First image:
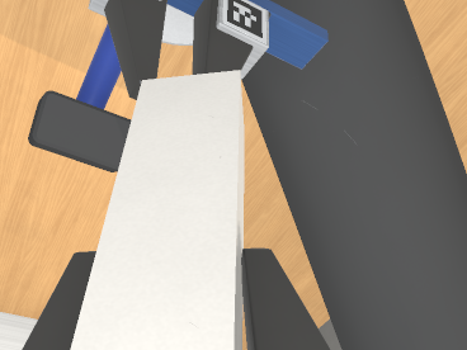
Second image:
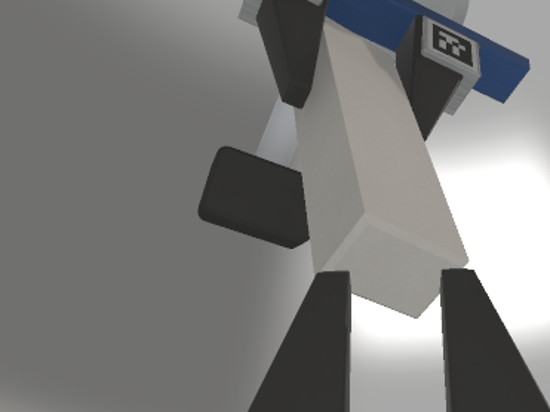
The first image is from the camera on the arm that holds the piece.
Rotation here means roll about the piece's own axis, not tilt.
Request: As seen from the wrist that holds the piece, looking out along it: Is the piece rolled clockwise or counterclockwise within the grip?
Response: counterclockwise

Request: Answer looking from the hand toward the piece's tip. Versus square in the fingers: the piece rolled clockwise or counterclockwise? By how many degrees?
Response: 8° counterclockwise

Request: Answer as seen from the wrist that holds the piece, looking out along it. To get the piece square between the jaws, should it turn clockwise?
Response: yes

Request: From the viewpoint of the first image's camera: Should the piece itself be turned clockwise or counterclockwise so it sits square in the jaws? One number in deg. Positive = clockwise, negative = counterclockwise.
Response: 8
